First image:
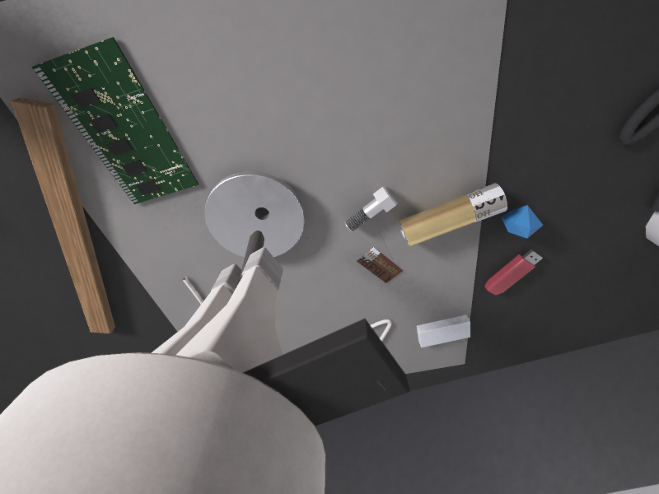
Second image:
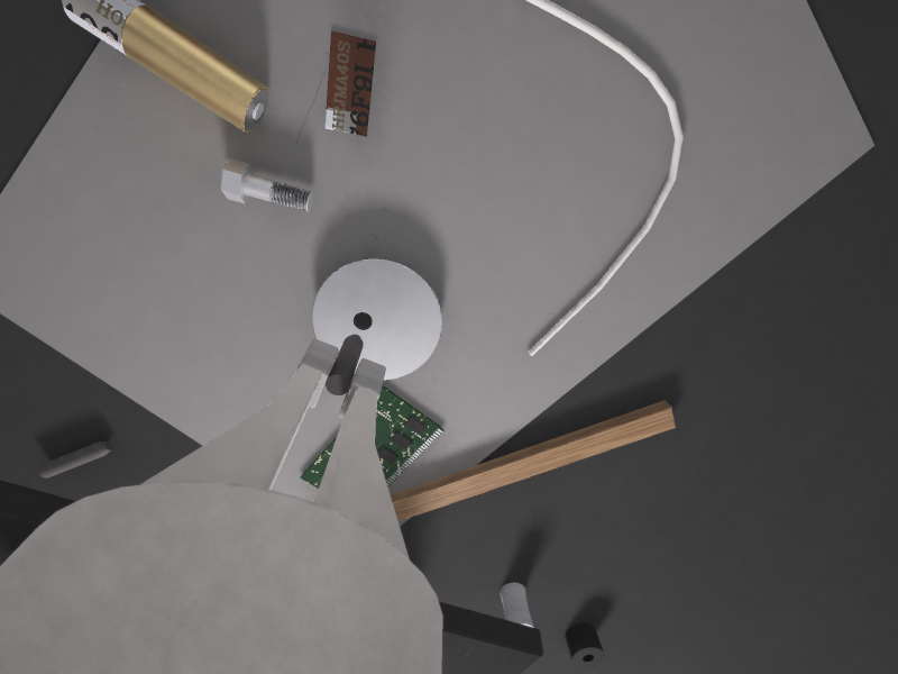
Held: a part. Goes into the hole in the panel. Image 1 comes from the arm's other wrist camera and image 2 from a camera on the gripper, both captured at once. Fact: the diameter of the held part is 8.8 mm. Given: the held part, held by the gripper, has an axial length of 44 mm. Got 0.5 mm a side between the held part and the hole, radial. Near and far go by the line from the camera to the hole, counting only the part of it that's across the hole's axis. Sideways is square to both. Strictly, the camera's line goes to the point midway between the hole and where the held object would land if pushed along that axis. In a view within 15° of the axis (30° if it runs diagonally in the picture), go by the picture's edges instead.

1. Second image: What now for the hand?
It's lined up and straight, so push it straight in.
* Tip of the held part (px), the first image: [258, 234]
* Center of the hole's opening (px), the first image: [262, 213]
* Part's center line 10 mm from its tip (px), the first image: [256, 243]
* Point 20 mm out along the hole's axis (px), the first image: [258, 229]
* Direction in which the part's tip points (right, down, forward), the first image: [-0.07, -0.59, 0.80]
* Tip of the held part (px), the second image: [355, 339]
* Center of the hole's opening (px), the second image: [362, 321]
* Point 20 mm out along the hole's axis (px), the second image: [357, 335]
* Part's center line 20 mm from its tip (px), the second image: [348, 358]
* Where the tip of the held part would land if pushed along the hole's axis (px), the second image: [362, 320]
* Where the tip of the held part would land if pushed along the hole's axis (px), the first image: [262, 213]
